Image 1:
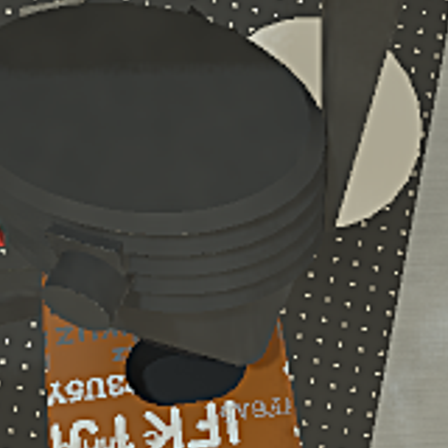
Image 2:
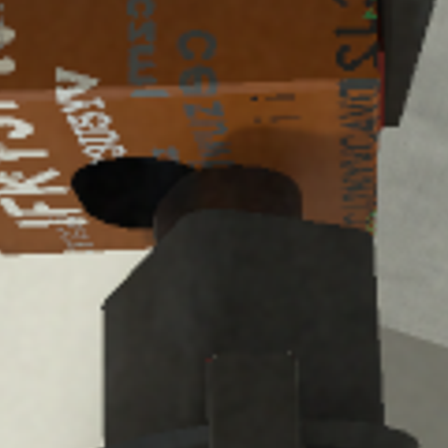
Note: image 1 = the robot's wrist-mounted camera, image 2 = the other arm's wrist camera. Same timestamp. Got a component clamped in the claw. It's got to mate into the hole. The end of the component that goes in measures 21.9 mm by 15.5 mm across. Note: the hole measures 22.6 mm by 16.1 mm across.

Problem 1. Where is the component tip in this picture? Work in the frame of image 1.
(185, 318)

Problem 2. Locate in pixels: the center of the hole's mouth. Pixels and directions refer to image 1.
(186, 364)

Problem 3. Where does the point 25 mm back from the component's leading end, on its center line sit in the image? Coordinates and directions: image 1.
(164, 234)

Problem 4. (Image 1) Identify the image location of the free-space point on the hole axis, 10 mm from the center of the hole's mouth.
(178, 336)

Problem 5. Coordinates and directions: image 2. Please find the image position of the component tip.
(227, 200)

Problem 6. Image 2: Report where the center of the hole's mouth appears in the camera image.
(146, 196)

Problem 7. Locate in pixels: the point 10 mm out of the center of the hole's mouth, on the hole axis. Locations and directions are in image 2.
(147, 275)

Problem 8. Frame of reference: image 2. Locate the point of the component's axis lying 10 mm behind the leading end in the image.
(229, 279)

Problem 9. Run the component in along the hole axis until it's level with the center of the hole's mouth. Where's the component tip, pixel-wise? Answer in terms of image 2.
(226, 195)

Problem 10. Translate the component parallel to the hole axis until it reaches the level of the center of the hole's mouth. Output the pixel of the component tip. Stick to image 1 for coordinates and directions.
(185, 320)

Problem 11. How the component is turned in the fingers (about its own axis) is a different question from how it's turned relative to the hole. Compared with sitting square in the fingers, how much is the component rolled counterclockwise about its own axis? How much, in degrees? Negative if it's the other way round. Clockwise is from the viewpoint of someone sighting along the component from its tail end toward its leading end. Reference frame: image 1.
-21

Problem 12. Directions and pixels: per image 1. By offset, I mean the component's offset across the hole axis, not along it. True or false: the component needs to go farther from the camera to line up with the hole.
False

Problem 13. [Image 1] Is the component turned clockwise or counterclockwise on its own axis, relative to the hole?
Clockwise

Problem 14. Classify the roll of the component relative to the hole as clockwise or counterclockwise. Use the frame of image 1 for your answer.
Clockwise

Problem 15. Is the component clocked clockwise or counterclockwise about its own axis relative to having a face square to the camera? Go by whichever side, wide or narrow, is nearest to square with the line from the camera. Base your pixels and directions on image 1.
Clockwise
